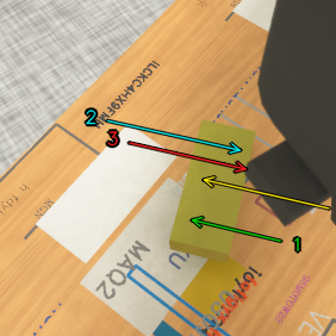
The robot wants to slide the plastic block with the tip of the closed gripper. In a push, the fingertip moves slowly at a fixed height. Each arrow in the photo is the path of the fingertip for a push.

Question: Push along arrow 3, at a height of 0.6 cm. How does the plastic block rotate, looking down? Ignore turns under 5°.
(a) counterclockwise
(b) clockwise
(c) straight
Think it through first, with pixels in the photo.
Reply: The push goes from (129, 142) to (245, 169).
In the photo, it goes mostly right.
The center of mass is at (213, 188).
The push's line passes above the center of mass.
Pushing right, above the center of mass, turns it clockwise.
Answer: b
